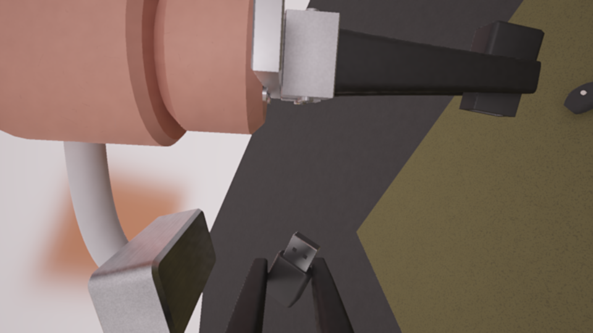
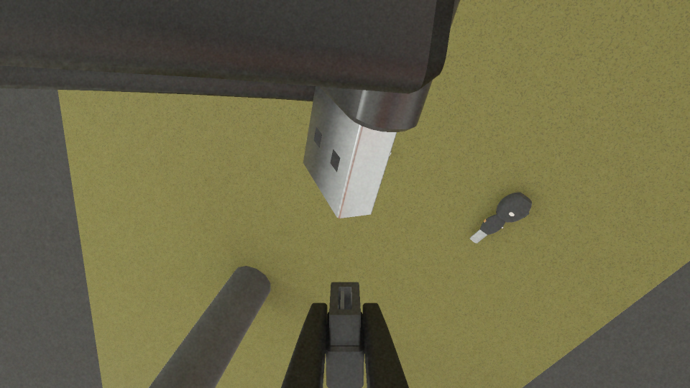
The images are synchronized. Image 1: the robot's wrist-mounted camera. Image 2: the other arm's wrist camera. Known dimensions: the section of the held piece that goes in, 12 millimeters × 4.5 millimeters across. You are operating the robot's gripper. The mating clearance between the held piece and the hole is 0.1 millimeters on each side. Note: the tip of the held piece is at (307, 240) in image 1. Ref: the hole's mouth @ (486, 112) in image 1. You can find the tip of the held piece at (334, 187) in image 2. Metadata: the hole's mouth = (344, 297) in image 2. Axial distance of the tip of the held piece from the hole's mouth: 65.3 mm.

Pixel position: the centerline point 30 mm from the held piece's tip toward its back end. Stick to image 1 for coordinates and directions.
(280, 292)
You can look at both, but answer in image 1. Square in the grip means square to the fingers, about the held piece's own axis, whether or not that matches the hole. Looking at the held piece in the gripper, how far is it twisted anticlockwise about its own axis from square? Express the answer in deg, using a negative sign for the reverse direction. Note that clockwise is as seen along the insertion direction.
28
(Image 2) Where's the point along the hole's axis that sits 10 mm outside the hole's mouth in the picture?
(344, 273)
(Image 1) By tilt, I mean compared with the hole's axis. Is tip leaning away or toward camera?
toward
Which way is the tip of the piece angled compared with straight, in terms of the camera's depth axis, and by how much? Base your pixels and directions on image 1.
Toward the camera, 6°
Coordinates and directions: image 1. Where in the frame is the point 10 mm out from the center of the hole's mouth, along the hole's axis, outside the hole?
(479, 137)
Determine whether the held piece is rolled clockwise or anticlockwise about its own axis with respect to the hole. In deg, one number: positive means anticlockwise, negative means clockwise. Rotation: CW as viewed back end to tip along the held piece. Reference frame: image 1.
26
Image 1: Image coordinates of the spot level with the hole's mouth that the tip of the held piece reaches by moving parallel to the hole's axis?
(338, 83)
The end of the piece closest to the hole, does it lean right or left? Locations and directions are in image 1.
It leans right.
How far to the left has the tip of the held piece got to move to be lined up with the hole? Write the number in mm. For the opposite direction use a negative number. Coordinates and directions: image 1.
-56.8
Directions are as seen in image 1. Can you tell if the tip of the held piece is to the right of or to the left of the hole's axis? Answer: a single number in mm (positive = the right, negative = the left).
-56.8
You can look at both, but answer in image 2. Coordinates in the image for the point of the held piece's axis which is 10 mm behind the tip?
(351, 113)
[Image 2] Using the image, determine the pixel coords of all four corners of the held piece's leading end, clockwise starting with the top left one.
(302, 163), (332, 161), (372, 215), (337, 220)
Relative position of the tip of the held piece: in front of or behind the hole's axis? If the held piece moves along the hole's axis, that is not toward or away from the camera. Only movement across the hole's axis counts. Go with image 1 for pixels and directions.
in front
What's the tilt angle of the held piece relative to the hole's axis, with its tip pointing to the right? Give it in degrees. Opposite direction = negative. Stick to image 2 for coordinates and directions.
-12
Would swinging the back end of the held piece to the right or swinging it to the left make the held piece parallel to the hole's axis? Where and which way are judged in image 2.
left
